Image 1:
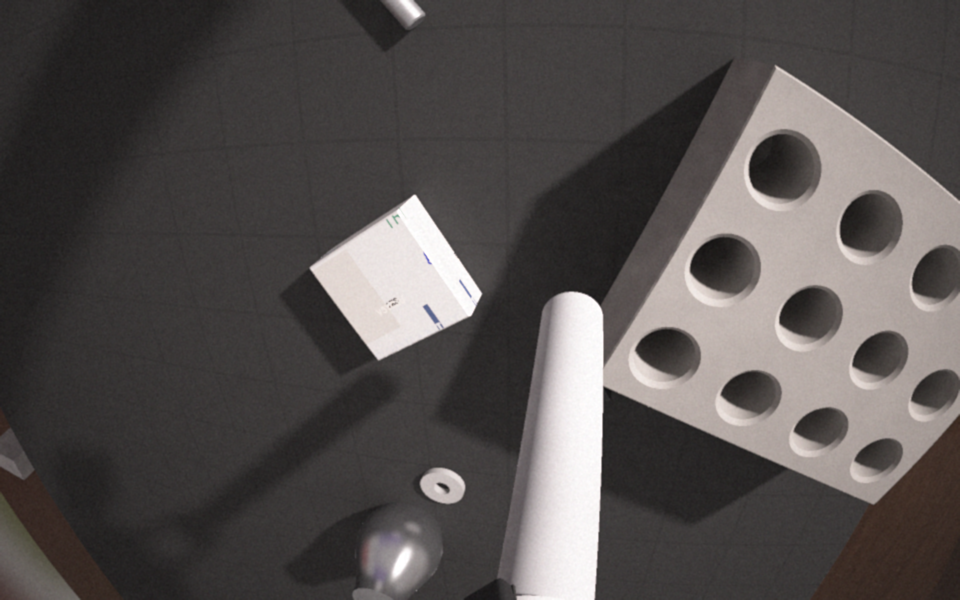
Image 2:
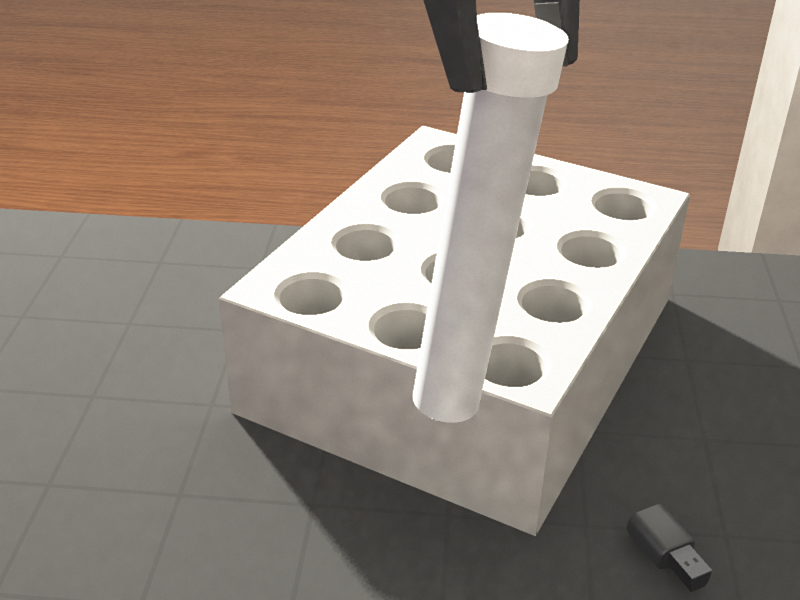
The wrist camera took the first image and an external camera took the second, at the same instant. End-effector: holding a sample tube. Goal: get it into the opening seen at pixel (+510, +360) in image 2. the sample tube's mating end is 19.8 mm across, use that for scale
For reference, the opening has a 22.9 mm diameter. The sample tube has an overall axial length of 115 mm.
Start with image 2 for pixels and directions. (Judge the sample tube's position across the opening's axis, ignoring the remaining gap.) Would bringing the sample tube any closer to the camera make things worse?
Yes
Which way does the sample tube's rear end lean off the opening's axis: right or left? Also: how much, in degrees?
Right, 6.1°
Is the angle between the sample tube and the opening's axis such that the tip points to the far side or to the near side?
Near side
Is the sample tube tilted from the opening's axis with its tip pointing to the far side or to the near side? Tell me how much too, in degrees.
Near side, 2.0°
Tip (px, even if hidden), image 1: (572, 316)
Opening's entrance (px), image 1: (665, 358)
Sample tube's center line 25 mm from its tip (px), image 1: (568, 365)
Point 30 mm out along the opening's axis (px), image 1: (671, 410)
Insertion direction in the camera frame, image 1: [0.21, -0.45, 0.87]
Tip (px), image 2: (445, 402)
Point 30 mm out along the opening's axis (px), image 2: (518, 286)
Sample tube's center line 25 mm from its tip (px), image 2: (458, 335)
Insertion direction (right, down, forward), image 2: [-0.01, 0.81, 0.59]
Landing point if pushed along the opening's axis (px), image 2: (444, 427)
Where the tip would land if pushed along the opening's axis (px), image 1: (574, 302)
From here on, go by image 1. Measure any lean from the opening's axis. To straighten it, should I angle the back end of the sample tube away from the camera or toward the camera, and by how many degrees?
Toward the camera, 6.3 degrees
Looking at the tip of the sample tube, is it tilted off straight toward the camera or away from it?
Toward
